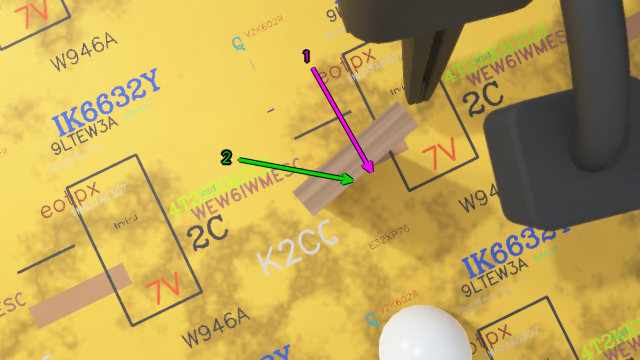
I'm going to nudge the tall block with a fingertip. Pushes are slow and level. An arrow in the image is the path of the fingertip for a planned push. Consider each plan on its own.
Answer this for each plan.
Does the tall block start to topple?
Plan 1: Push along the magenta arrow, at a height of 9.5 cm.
Yes
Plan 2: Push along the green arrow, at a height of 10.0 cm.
Yes
